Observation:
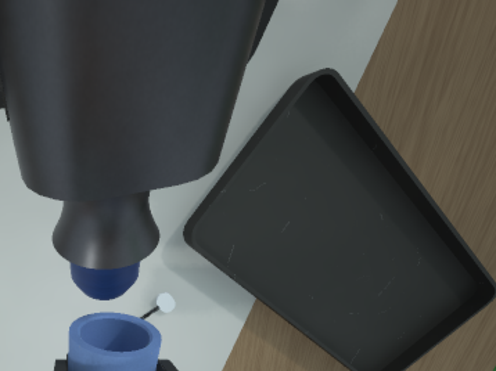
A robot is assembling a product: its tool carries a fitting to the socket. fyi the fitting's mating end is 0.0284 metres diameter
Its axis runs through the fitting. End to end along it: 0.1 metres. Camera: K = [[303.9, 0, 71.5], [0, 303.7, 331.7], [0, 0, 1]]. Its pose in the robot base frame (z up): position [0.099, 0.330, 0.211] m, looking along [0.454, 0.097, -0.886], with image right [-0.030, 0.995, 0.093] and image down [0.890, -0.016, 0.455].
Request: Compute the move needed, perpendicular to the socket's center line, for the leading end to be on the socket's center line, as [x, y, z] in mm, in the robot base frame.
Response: [0.6, 2.5, 17.1]
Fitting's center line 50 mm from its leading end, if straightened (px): [116, 148]
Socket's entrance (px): [114, 331]
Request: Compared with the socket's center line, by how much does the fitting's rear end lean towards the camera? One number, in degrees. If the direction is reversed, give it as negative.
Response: 24
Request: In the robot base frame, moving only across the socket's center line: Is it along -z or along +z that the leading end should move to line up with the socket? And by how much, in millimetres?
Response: +z, 17.1 mm
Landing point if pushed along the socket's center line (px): [101, 313]
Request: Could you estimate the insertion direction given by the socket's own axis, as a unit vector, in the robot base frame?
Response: [1.00, 0.00, -0.03]
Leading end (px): [104, 281]
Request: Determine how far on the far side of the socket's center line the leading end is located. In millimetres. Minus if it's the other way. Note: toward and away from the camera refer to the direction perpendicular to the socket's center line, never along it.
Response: 16.0
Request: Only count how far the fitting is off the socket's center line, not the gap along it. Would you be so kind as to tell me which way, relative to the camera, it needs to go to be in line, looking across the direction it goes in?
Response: Toward the camera
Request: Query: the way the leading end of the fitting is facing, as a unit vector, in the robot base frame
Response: [0.90, 0.14, -0.42]
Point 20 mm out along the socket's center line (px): [120, 285]
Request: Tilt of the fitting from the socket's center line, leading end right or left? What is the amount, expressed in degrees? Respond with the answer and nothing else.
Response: Right, 3°
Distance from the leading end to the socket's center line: 17.3 mm
